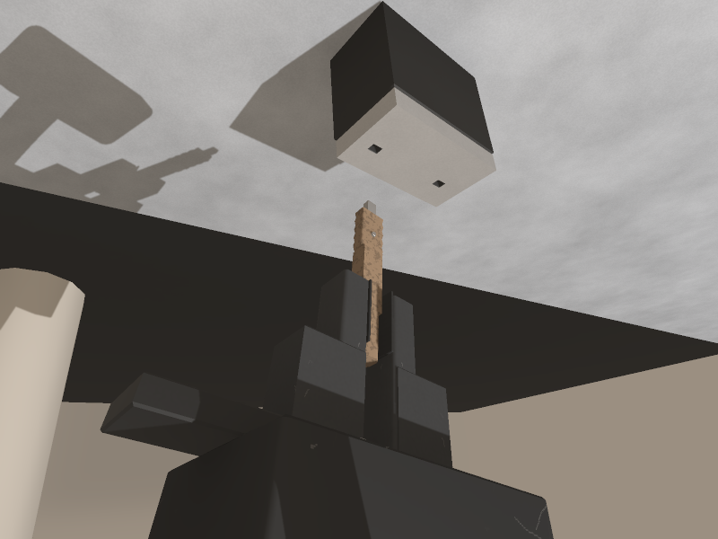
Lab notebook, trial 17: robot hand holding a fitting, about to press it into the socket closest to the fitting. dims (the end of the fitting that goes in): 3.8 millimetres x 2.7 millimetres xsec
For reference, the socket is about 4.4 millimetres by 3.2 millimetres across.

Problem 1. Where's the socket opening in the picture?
[375, 148]
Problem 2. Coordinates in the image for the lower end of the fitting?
[369, 204]
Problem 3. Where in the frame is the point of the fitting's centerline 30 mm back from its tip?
[367, 266]
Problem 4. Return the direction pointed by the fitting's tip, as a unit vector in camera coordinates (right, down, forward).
[0.04, -0.77, 0.63]
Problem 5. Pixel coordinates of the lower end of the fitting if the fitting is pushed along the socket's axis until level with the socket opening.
[365, 156]
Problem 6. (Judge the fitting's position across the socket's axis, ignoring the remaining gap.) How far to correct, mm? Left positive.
-4.0 mm
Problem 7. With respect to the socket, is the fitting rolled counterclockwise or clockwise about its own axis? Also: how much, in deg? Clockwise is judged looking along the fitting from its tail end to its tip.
Can't tell exactly from this view: somewhere between 17.0° clockwise and 18.0° counterclockwise. A closer look or another angle would help.
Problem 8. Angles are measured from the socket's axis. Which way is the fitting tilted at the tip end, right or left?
Right
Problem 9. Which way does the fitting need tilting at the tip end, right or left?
Left
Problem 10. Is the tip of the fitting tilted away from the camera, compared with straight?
Yes
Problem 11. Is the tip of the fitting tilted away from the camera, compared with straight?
Yes
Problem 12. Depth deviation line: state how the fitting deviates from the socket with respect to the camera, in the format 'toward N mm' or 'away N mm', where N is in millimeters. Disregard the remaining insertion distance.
away 3.8 mm
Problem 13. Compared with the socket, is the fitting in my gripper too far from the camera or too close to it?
It's too far from the camera.
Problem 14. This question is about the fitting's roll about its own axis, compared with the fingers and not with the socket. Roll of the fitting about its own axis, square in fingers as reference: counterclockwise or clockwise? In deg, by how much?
Can't tell exactly from this view: probably between 24.0° clockwise and 11.0° counterclockwise. A closer look or another angle would help.
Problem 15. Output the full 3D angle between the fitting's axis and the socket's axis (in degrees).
14.7°
